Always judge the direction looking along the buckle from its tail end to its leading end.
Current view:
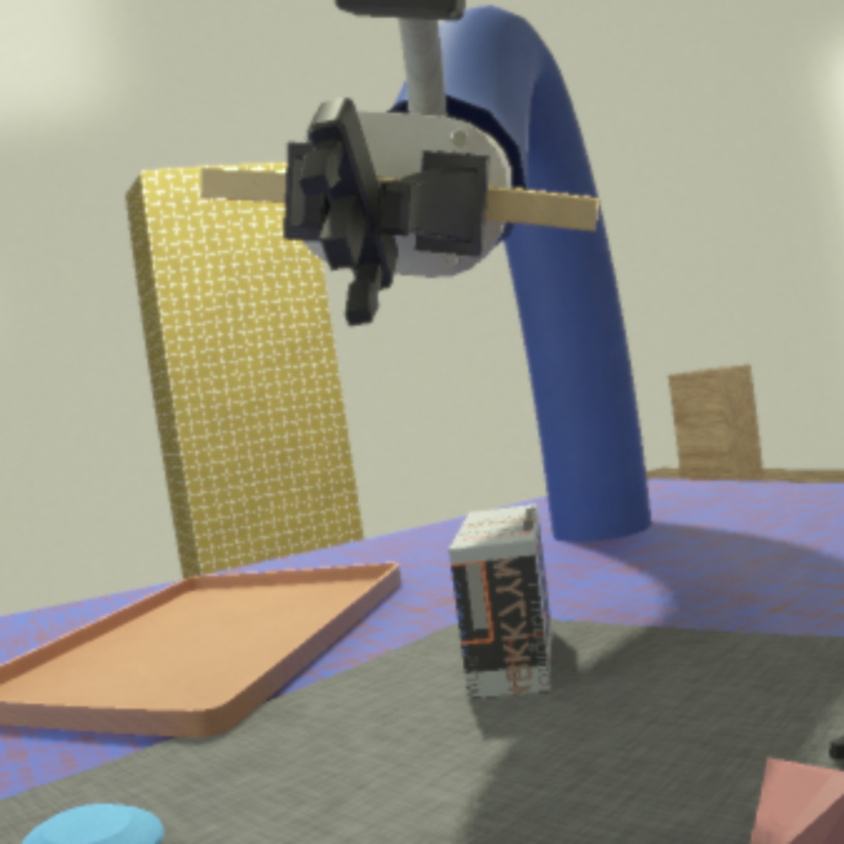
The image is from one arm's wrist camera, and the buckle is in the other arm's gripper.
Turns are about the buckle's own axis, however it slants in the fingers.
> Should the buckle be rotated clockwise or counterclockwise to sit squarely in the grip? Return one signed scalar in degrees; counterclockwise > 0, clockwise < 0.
15
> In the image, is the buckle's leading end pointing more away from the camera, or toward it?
toward
